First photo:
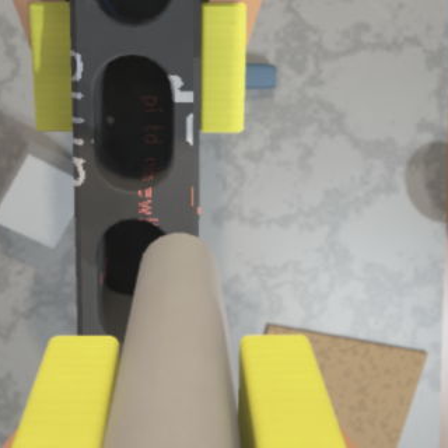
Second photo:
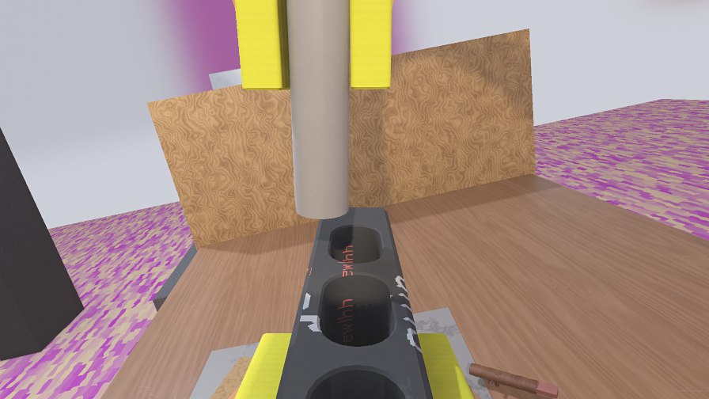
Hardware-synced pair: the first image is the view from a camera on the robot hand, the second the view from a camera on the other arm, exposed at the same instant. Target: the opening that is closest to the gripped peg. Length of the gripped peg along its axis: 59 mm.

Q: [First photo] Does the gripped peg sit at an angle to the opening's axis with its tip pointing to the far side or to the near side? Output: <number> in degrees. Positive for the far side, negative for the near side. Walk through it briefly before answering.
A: Tip at [184, 301]
30 mm back along its center line: [181, 402]
If it were straight, that would be at [184, 409]
The difference has a component of 6.5 px to the near side
At about 7.2 px/mm, that's 6.5 / 7.2 = 0.9 mm
Its tail end leans asin(0.9 / 30) = 2° that way, so its tip points to the far side
Final answer: 2
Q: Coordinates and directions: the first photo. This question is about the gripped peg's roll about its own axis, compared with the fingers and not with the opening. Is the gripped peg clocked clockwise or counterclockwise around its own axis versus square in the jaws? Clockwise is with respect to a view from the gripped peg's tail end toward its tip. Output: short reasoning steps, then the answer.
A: Across its tip, its midline runs from [146, 307] to [222, 295]
Square in the fingers, that would run from [146, 301] to [223, 301]
So it's rolled about 10° counterclockwise
Final answer: Counterclockwise
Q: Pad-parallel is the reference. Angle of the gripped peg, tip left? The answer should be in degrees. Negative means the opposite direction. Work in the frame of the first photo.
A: -1
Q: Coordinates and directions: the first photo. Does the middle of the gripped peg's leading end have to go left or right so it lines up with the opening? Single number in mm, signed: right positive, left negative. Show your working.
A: Tip at [184, 301], opening at [134, 284]
Gap along the axis ≈ 12.9 mm
Pushed straight in, it lands at [184, 270]
Its miss has a component of 49.0 px right
Scale that way ≈ 5.25 px/mm
Offset = 49.0 / 5.25 = 9.3 mm
Final answer: -9.3
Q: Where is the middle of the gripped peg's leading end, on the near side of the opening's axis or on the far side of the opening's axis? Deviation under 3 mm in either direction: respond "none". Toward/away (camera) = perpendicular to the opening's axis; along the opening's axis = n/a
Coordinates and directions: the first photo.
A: Near side
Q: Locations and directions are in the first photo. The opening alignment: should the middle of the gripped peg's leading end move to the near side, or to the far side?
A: Far side
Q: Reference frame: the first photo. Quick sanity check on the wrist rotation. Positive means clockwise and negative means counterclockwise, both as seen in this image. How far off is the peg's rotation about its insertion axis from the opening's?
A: -10°
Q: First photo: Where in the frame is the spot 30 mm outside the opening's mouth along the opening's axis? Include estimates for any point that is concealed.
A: [119, 372]
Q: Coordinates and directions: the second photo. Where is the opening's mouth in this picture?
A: [356, 241]
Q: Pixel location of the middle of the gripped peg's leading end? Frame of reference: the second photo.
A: [320, 201]
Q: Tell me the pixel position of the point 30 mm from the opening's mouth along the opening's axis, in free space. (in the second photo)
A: [356, 136]
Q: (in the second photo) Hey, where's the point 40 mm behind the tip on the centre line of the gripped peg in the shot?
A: [317, 40]
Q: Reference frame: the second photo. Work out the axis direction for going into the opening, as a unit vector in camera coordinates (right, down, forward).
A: [0.00, 0.95, 0.30]
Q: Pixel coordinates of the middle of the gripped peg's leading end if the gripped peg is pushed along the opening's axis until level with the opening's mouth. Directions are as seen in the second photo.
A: [321, 245]
